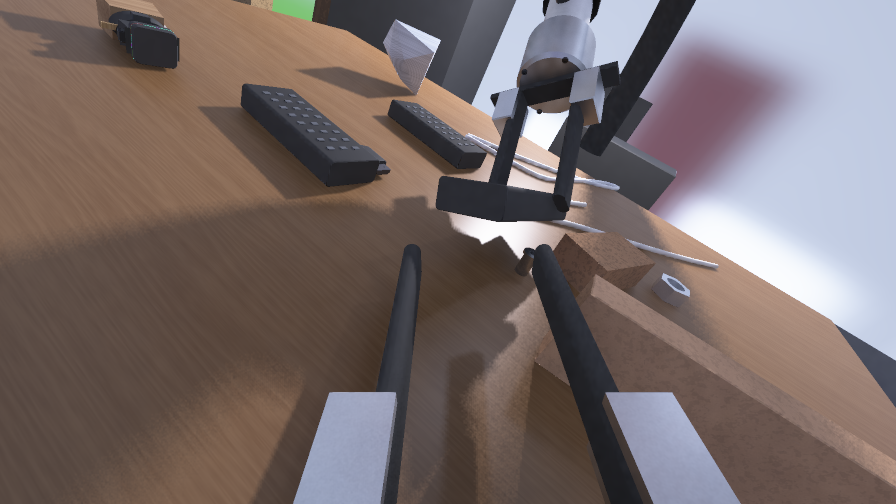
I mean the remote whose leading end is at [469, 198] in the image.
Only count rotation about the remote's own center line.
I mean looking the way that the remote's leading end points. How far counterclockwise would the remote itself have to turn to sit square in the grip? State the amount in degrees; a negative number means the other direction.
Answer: -13.4
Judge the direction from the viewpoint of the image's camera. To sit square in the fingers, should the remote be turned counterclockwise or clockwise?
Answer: Counterclockwise
